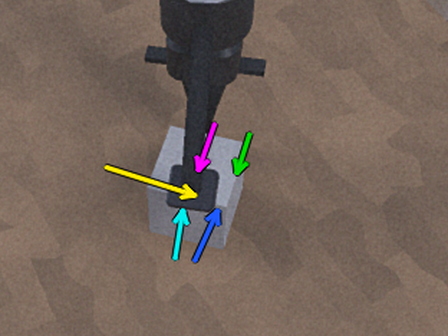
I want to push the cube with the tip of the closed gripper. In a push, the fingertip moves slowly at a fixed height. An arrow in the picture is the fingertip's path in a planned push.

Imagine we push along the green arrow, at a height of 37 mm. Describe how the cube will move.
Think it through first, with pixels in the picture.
The push goes from (249, 134) to (237, 172).
In the picture, it goes mostly down.
The center of mass is at (197, 188). Projected to the push's height, it's at (197, 183).
The push's line passes right of the center of mass.
Pushing down, right of the center of mass, turns it clockwise.
Answer: It slides, and turns clockwise by about 15° (seen from above).
